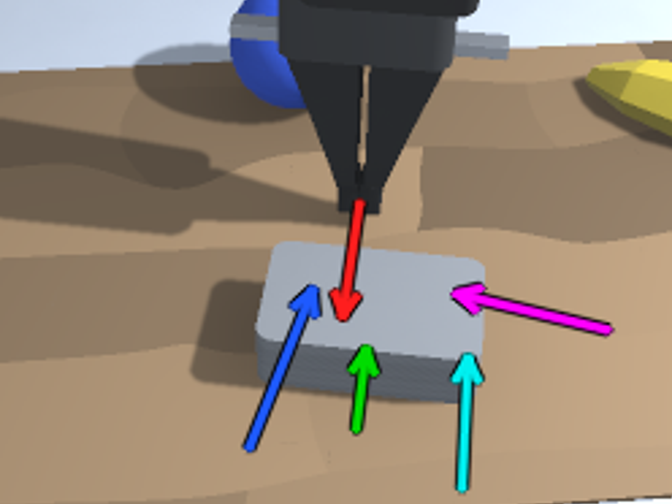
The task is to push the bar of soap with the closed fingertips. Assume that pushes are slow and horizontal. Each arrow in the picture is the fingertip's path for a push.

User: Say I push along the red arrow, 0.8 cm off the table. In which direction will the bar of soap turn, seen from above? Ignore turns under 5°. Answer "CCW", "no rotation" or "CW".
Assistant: CCW
